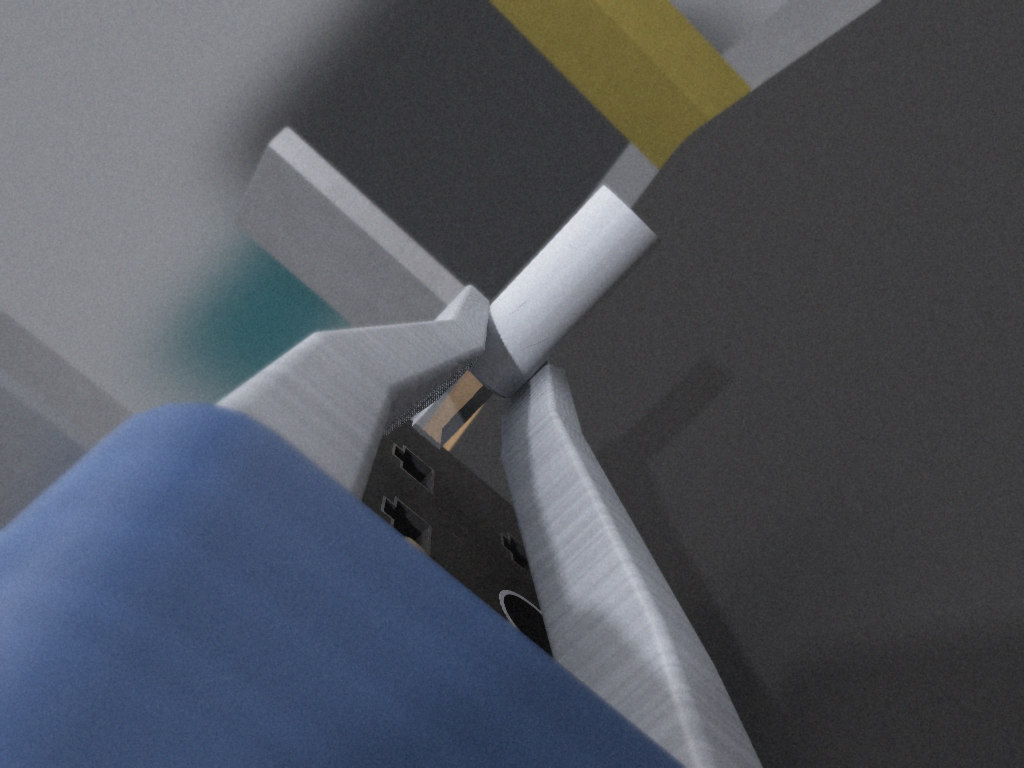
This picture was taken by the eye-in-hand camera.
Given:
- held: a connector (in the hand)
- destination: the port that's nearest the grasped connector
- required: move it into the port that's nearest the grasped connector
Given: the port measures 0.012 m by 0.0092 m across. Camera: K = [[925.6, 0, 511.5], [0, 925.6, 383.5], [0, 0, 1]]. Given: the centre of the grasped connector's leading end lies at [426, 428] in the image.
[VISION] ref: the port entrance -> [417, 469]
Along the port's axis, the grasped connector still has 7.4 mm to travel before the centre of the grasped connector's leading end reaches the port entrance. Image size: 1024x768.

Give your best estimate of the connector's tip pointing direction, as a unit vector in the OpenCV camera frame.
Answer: [-0.68, 0.70, 0.19]
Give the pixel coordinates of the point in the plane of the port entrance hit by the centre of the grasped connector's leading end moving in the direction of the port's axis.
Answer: [400, 456]
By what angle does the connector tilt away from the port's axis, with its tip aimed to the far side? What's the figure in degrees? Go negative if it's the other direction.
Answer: 3
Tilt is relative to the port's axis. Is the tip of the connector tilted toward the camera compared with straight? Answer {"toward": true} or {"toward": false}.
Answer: {"toward": false}
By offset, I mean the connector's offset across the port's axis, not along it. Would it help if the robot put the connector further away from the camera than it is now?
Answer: Yes
